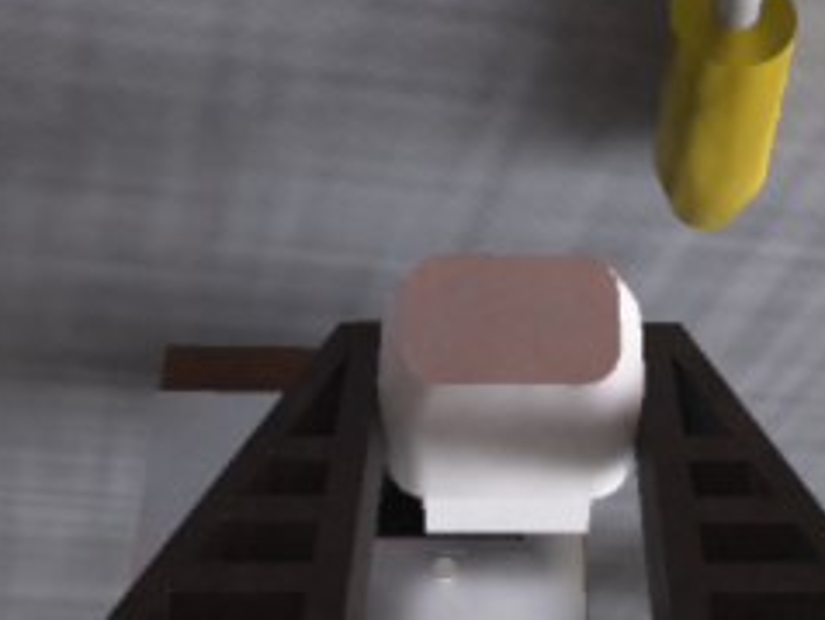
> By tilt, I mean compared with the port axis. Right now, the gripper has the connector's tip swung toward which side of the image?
Right

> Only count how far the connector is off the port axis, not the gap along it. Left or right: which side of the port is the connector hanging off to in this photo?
right

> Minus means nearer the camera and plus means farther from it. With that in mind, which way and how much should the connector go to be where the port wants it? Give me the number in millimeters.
+1 mm

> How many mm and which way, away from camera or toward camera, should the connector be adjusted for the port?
1 mm away from the camera.
